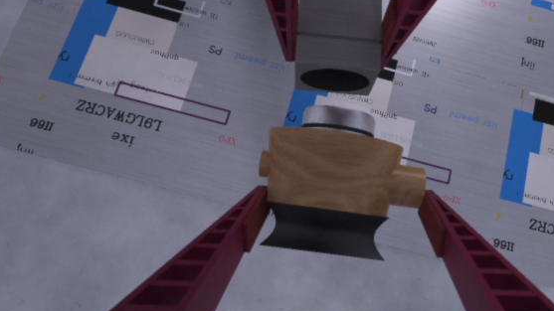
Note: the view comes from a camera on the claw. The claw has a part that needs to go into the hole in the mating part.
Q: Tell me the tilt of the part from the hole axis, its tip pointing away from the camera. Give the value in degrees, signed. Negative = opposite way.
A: -5
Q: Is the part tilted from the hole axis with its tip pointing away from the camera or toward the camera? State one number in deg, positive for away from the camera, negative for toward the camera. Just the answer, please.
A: -5
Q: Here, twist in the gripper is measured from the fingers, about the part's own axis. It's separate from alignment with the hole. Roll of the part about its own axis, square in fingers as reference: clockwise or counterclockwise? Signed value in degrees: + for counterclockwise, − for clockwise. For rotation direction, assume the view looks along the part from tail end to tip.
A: -5
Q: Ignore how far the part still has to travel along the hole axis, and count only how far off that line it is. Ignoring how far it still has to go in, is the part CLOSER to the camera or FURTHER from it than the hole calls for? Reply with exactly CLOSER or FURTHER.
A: CLOSER
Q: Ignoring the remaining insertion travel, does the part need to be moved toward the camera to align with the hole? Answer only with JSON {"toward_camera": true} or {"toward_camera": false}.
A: {"toward_camera": false}
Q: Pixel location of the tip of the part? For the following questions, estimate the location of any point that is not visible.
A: (340, 114)
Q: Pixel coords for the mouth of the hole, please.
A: (335, 80)
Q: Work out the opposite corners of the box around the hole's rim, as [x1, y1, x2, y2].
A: [300, 68, 369, 91]
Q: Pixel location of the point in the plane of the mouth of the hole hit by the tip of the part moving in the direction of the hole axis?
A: (341, 75)
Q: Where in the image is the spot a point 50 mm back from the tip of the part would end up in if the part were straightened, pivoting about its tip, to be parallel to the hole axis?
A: (335, 230)
